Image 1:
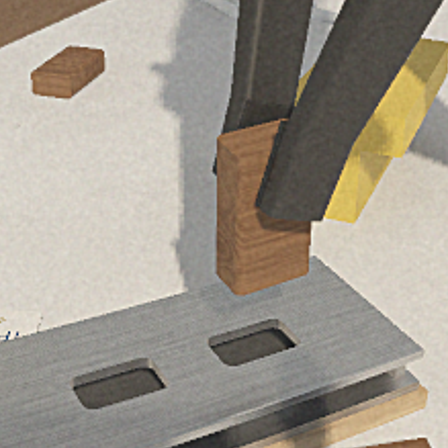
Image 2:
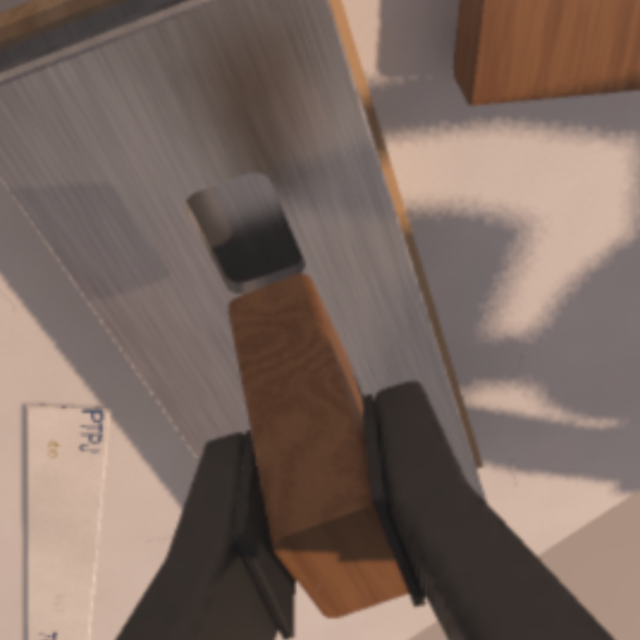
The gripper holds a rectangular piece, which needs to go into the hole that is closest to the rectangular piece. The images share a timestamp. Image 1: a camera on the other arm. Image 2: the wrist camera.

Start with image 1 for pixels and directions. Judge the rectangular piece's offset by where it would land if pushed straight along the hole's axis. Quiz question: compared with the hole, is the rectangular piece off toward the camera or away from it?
Toward it
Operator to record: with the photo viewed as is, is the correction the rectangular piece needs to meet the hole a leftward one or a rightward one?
Leftward
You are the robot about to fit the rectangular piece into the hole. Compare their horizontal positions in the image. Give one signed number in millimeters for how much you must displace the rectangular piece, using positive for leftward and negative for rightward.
+1.4 mm
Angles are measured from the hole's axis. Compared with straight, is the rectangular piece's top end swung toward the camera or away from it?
The top end is swung toward the camera.
